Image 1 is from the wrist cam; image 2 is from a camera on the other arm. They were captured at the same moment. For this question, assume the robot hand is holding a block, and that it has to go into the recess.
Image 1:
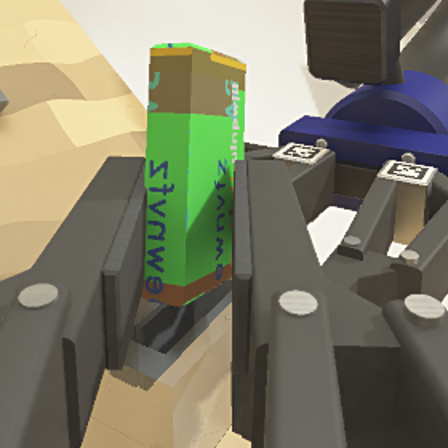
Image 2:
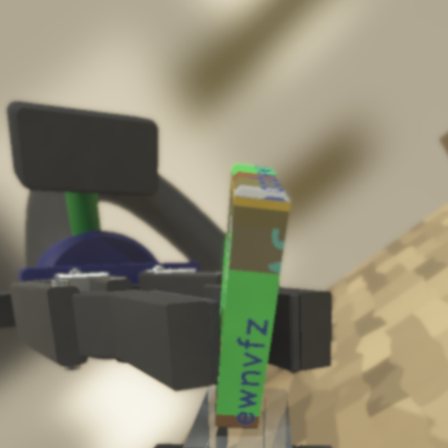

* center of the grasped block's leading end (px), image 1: [194, 287]
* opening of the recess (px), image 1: [185, 307]
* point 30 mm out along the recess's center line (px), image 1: [183, 168]
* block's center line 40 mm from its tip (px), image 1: [201, 90]
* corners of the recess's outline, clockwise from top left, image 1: [121, 336], [201, 270], [239, 282], [164, 354]
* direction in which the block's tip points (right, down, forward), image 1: [-0.03, 1.00, -0.06]
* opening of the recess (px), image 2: [243, 413]
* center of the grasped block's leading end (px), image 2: [234, 395]
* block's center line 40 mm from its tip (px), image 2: [253, 221]
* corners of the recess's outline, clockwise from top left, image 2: [227, 394], [265, 394], [263, 436], [215, 436]
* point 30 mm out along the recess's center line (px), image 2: [241, 285]
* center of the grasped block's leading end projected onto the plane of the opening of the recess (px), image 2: [234, 414]
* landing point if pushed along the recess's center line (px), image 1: [194, 308]

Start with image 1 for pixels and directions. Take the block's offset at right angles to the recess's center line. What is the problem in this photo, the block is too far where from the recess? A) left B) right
B

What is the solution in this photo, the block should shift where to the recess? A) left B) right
A

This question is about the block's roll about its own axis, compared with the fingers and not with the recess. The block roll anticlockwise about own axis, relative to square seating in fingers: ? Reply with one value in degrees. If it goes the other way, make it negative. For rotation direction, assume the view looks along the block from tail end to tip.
-23

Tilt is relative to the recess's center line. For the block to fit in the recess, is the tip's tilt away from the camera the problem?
No

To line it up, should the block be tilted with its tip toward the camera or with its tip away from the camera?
Tilt it 16° with its tip away from the camera.

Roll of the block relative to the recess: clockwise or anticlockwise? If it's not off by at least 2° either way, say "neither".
anticlockwise

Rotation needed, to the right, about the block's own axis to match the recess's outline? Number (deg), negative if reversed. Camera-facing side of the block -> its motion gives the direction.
-6

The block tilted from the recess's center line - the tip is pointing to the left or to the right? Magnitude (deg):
left, 2°

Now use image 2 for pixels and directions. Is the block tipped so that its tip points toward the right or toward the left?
Its tip points toward the left.

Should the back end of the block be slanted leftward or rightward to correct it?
It should be slanted leftward.
